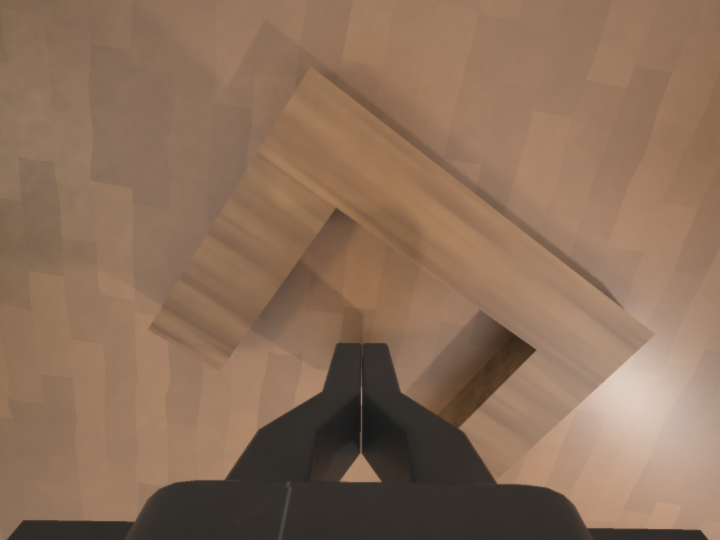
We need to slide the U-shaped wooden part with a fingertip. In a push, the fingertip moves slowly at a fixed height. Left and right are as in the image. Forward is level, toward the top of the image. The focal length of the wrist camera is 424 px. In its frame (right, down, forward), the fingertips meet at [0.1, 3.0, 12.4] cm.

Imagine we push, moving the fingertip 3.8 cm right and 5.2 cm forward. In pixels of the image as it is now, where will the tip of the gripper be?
[512, 194]

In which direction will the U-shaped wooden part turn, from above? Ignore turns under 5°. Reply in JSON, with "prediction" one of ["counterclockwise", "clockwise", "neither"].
{"prediction": "neither"}

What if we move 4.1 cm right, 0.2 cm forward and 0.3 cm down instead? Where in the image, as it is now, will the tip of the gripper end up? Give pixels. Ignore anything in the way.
[498, 362]
